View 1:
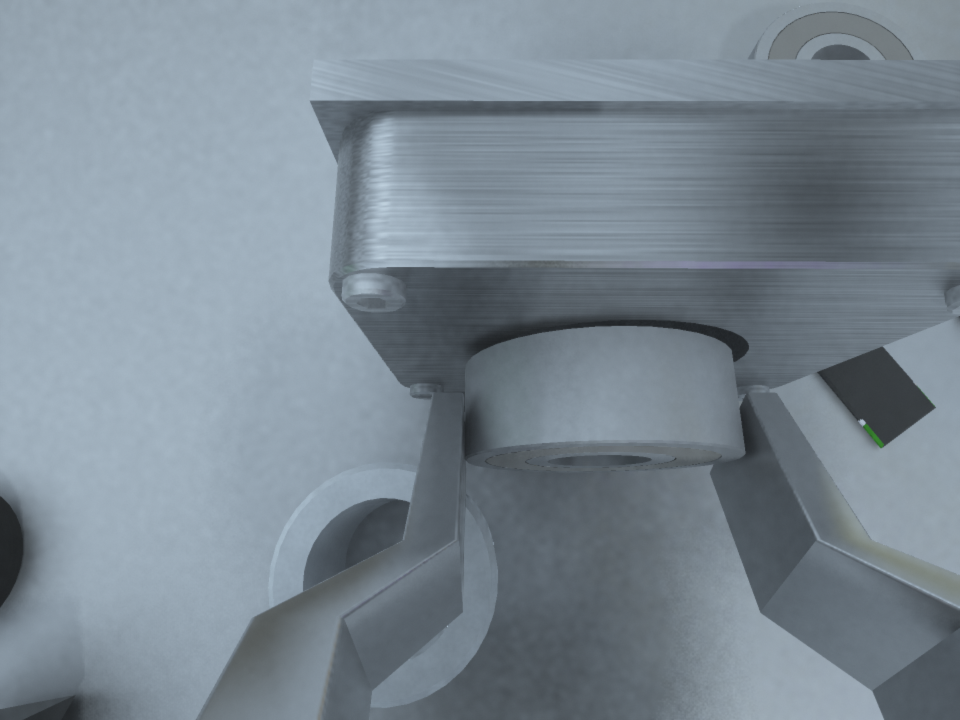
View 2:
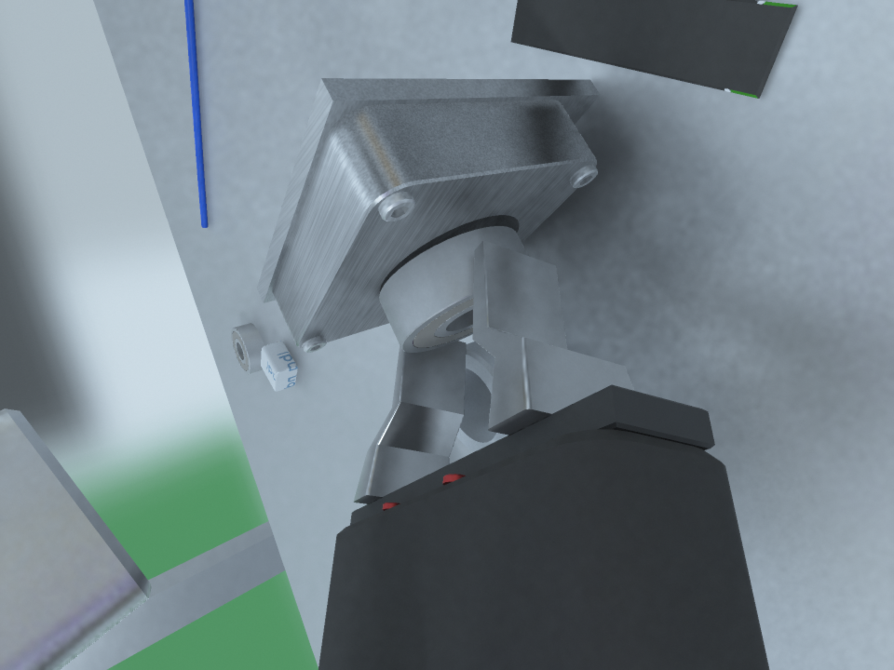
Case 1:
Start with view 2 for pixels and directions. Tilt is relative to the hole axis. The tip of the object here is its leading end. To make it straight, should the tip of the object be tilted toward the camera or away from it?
The tip should be tilted 2° toward the camera.
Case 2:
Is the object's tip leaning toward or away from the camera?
It's leaning away from the camera.
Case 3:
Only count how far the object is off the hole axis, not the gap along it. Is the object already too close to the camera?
No
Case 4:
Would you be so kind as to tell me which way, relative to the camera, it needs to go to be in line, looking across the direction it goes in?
Toward the camera
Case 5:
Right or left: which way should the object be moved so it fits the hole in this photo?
right
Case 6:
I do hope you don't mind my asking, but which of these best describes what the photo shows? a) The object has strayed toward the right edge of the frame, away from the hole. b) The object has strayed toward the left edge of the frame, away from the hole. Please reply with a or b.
b
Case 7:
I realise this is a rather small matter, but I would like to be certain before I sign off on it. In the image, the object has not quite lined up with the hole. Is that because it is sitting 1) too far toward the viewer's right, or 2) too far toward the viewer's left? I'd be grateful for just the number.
2
